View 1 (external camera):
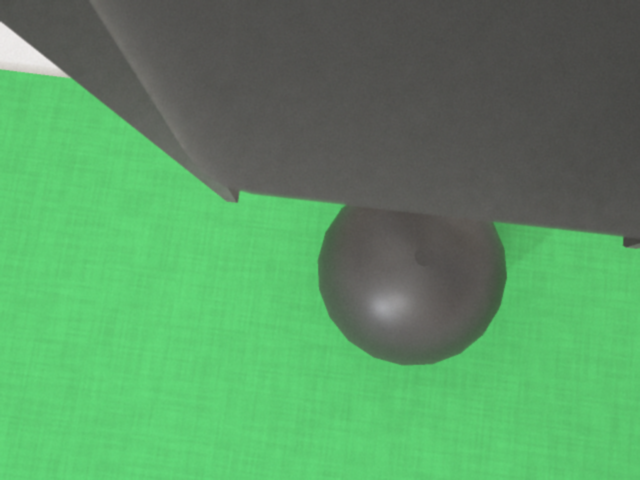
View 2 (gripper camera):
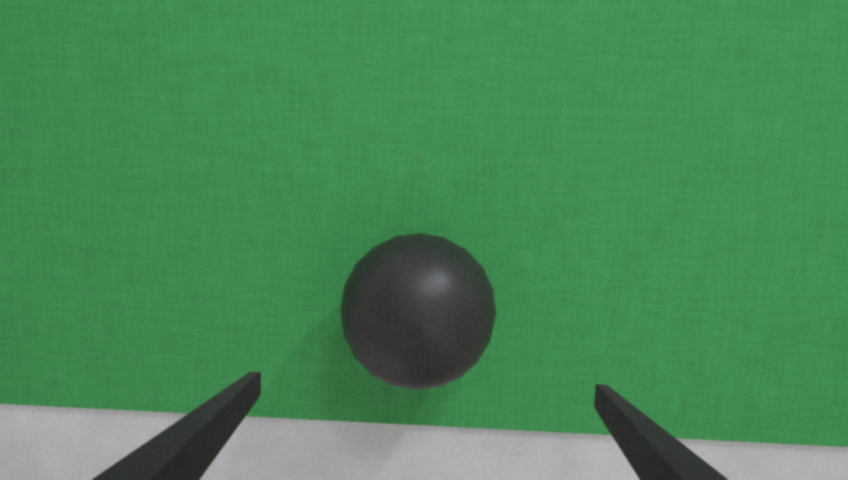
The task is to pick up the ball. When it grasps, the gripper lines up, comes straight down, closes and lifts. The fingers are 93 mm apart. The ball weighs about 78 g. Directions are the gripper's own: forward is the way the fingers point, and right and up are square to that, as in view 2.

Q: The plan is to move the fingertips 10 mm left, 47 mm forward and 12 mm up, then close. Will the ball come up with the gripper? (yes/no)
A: no
